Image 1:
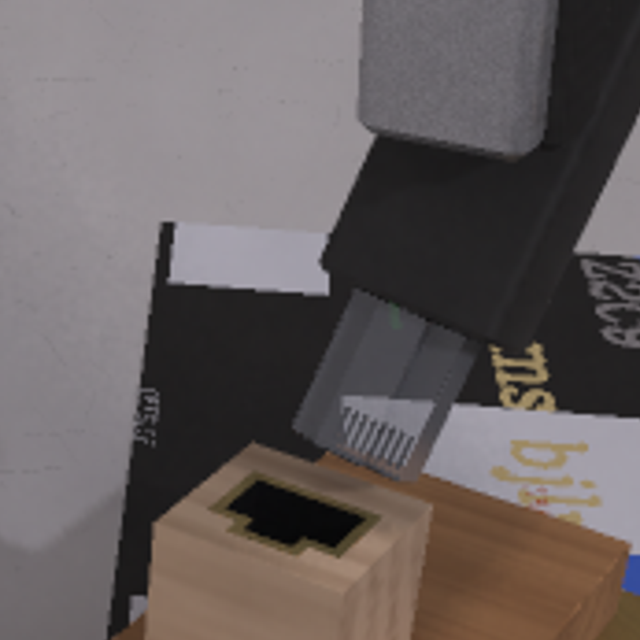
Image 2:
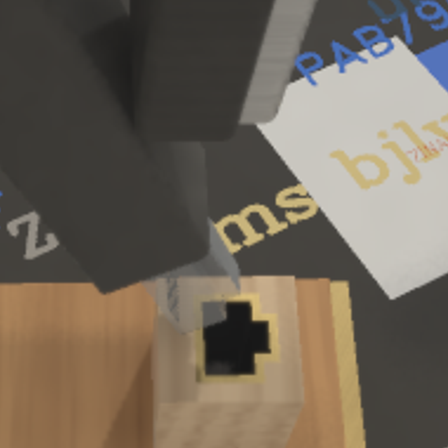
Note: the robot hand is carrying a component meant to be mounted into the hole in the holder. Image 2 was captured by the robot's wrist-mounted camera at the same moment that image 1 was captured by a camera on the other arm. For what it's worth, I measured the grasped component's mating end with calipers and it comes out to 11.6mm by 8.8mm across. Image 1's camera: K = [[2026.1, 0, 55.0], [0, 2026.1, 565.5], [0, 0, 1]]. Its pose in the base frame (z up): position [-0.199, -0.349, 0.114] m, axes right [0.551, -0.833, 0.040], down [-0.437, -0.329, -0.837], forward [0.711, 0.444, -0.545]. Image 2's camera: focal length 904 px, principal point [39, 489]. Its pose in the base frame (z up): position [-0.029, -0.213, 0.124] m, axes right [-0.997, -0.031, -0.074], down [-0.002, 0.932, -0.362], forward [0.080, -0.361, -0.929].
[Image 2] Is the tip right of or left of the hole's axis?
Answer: Left
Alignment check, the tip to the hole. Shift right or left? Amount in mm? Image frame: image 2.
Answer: Right, 4.7 mm
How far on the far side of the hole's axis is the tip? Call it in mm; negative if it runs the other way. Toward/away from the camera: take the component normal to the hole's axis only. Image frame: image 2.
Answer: +2.6
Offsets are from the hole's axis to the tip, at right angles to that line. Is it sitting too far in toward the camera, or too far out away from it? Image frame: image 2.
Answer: Too far out away from it
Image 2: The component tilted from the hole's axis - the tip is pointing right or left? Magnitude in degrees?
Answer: Right, 29 deg
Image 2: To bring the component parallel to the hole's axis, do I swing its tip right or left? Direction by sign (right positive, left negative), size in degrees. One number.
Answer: -29
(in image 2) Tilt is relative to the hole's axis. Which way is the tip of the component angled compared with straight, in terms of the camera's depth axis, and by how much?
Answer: Toward the camera, 2°
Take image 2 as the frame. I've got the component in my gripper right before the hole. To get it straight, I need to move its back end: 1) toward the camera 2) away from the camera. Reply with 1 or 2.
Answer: 1
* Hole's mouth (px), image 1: [295, 513]
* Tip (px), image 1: [353, 458]
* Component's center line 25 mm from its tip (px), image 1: [466, 214]
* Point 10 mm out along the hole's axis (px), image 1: [306, 422]
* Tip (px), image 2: [201, 294]
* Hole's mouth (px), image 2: [228, 337]
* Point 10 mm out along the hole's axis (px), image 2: [237, 297]
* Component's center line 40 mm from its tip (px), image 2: [48, 66]
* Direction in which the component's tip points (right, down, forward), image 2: [0.53, 0.43, 0.73]
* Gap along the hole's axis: 5.5 mm
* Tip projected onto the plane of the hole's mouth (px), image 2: [197, 316]
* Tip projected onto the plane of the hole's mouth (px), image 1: [346, 507]
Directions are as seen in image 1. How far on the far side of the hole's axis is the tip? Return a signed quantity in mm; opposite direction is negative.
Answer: +2.4
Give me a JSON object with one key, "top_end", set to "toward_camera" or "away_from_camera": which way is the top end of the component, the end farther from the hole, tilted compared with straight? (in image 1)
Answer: {"top_end": "away_from_camera"}
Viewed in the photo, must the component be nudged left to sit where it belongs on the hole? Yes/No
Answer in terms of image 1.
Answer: Yes
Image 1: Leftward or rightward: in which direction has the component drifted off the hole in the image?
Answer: Rightward
